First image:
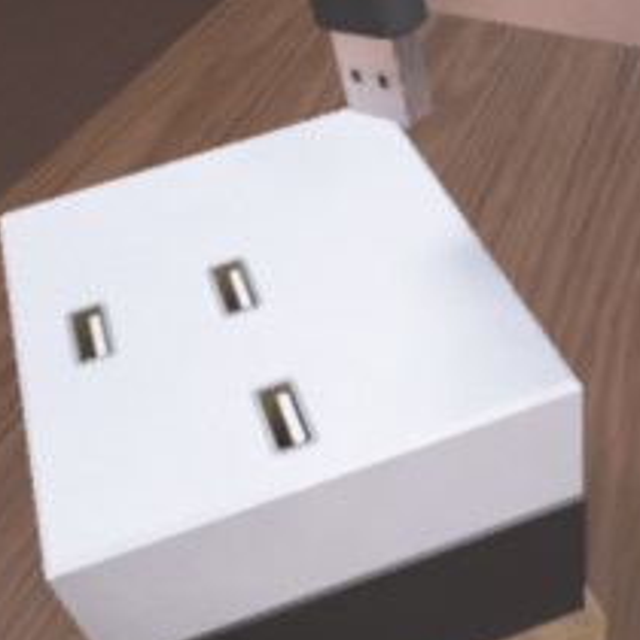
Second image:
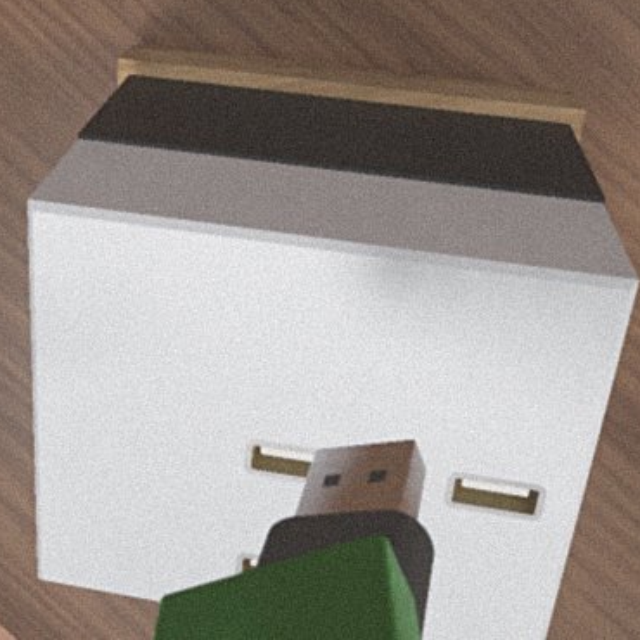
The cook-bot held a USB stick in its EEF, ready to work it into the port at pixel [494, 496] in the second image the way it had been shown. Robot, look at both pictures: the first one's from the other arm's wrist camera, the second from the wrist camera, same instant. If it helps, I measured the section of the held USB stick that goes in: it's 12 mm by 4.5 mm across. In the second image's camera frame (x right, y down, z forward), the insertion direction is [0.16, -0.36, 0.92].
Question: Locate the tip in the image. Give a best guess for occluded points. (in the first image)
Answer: (391, 112)
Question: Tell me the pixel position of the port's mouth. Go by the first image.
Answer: (283, 415)
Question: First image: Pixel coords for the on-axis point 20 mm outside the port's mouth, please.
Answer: (248, 306)
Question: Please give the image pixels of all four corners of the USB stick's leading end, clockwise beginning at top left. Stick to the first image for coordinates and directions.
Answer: (350, 112), (373, 98), (434, 112), (410, 127)
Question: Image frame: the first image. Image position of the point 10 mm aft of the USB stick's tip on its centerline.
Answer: (374, 39)
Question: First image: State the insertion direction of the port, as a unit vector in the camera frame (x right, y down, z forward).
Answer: [0.13, 0.66, 0.74]
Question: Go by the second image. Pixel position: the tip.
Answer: (370, 458)
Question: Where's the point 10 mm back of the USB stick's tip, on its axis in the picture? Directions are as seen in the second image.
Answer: (353, 525)
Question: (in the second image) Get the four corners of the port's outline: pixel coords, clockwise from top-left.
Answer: (455, 477), (540, 490), (534, 515), (450, 501)
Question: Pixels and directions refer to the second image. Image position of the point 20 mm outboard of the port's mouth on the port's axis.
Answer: (510, 611)
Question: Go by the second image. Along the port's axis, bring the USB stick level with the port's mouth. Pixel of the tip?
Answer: (375, 324)
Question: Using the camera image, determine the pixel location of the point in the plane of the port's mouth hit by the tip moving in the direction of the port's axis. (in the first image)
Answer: (415, 268)
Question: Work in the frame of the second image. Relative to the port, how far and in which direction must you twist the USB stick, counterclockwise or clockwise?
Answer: Twist it 26° clockwise.
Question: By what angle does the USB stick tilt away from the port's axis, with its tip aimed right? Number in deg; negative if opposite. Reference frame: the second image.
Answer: 9
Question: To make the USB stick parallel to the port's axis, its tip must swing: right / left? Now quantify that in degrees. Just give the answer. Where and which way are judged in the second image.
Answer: left, 9 degrees
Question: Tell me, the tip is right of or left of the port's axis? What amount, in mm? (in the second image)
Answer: left, 15 mm
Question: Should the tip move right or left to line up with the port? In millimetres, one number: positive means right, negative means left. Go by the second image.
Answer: 15
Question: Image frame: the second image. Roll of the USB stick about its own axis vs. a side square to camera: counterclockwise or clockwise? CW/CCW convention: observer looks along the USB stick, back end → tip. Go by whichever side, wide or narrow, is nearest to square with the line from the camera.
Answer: counterclockwise
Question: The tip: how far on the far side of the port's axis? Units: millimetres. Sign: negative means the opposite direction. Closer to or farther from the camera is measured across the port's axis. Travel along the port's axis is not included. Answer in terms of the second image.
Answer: -30
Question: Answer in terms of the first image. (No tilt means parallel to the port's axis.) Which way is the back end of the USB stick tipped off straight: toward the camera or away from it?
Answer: The back end is tipped away from the camera.
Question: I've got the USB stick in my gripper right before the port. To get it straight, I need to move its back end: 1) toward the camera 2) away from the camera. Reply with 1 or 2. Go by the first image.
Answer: 1
